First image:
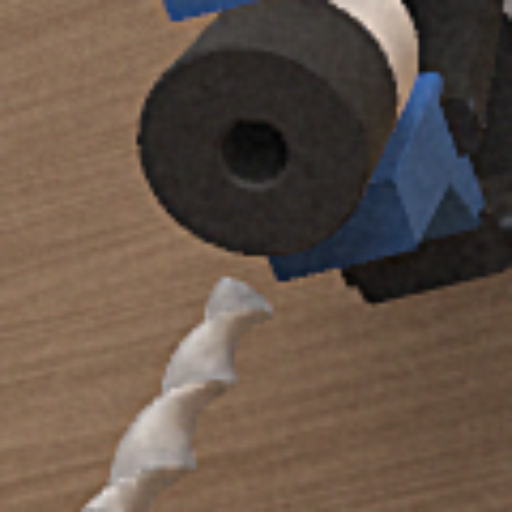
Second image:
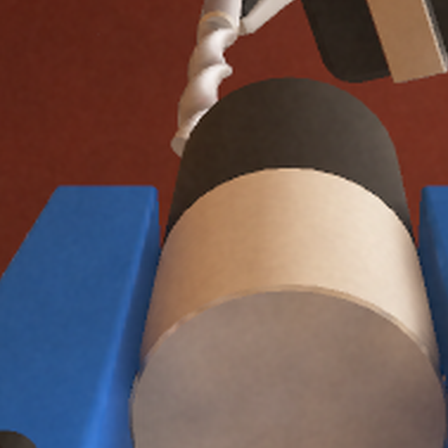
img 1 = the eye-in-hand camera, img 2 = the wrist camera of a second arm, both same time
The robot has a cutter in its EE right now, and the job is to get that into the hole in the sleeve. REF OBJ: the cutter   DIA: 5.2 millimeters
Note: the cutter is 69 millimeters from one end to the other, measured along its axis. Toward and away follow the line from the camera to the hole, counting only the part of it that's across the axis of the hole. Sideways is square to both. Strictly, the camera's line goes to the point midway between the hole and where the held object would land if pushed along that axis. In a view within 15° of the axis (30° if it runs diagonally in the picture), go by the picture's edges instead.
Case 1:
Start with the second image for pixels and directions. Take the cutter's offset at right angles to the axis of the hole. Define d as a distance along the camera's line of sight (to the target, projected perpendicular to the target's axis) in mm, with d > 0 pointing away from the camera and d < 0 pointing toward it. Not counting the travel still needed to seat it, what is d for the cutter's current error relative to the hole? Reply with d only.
3.0

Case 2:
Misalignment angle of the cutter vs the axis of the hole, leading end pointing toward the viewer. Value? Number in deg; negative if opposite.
0

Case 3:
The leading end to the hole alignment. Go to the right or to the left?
right

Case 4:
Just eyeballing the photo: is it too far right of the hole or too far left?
It's too far left.

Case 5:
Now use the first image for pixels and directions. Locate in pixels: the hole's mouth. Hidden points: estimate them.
(253, 154)

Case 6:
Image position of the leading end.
(245, 298)

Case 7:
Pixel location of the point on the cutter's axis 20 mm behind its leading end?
(184, 408)

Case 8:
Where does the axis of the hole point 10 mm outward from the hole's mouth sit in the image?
(226, 193)

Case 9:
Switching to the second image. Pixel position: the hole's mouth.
(289, 178)

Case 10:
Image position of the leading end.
(194, 154)

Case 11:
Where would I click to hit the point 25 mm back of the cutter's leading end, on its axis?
(211, 65)

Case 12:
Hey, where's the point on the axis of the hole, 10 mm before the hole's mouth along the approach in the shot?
(289, 133)

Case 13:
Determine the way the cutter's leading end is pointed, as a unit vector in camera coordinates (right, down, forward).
[0.00, 0.39, -0.92]

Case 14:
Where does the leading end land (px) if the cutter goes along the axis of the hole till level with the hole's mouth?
(186, 198)

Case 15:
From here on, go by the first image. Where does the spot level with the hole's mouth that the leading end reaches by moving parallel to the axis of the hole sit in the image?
(269, 255)
